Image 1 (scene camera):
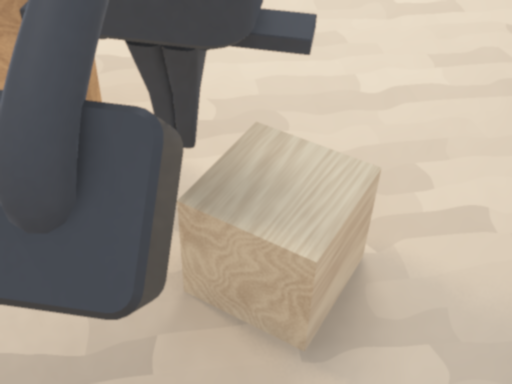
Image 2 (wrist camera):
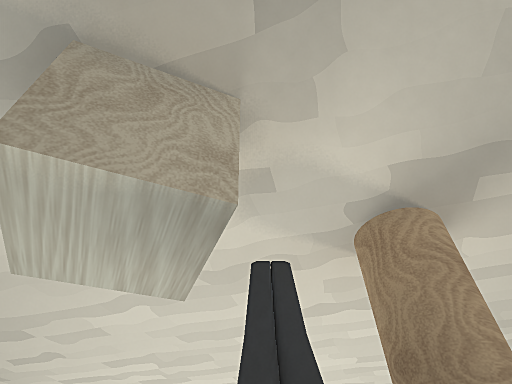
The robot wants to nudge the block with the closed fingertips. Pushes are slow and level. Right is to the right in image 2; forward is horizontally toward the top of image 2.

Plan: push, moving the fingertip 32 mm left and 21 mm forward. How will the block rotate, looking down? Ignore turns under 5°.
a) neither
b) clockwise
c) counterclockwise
a

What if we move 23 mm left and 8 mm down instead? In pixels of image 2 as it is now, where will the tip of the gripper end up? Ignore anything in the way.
(208, 246)

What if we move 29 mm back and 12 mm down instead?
(267, 274)

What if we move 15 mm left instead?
(229, 264)

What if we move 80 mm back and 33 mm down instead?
(263, 288)

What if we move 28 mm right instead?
(347, 261)

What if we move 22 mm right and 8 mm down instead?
(327, 243)
